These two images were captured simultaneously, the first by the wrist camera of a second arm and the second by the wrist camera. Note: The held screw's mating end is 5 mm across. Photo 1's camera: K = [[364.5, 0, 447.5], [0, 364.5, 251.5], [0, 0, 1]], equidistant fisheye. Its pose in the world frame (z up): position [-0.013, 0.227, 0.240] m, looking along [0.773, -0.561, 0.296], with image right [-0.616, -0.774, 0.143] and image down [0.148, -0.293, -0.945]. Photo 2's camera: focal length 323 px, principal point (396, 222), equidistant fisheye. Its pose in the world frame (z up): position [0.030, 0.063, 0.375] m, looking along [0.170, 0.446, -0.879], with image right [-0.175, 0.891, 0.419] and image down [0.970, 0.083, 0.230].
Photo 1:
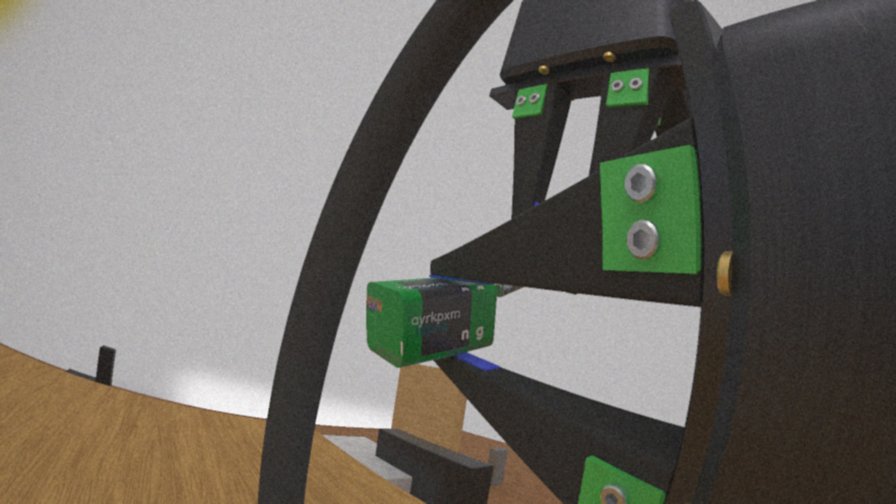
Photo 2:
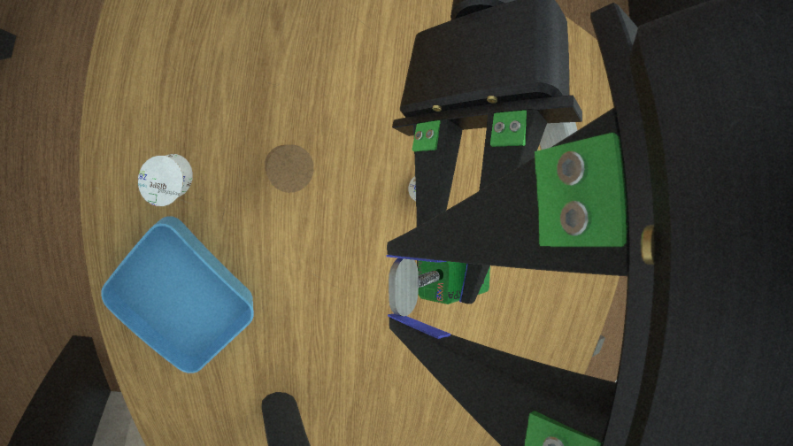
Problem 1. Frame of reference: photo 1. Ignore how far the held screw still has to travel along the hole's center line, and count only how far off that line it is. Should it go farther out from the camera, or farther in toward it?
Farther out from the camera, 1 mm.

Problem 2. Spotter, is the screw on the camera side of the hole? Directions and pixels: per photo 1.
Yes

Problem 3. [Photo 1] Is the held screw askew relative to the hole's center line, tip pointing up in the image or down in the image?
down

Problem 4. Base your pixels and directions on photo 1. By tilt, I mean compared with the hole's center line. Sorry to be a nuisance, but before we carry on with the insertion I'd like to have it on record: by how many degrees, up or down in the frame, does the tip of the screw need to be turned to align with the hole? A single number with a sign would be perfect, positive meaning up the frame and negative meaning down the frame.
+11°
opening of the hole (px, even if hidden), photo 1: (483, 300)
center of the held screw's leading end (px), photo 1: (498, 290)
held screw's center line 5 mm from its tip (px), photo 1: (507, 286)
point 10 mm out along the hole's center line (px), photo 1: (503, 297)
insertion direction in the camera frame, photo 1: [-0.78, 0.02, -0.63]
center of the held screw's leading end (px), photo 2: (434, 276)
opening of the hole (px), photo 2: (439, 274)
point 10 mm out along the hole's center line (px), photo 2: (424, 277)
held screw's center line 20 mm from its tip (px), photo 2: (410, 284)
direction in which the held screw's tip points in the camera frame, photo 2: [0.57, -0.02, 0.82]
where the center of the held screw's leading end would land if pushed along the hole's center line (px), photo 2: (443, 274)
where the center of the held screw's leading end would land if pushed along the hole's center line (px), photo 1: (484, 292)

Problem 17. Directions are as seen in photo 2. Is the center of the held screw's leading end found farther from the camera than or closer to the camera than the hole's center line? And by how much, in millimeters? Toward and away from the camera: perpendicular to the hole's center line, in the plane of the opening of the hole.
3 mm closer
